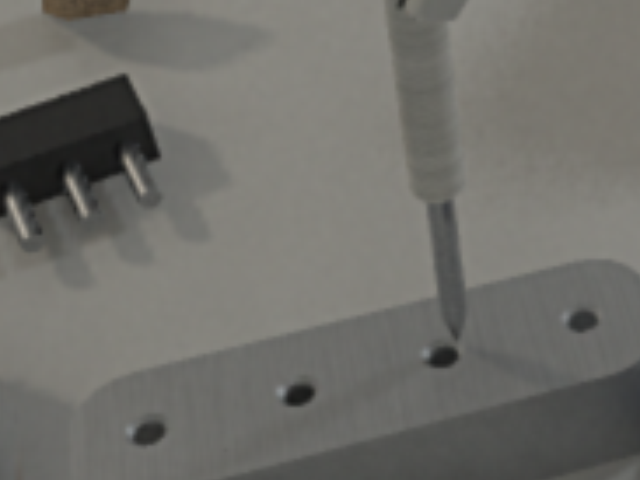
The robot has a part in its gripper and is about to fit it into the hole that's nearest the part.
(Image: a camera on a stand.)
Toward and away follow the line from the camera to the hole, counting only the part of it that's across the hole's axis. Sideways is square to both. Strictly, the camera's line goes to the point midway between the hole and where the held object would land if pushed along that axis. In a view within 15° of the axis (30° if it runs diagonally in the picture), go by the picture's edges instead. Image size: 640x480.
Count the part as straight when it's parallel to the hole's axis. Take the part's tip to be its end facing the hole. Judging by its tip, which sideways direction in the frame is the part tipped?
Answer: Left
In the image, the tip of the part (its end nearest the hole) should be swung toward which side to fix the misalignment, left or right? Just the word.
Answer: right
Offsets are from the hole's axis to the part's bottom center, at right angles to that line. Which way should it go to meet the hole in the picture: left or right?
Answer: Left
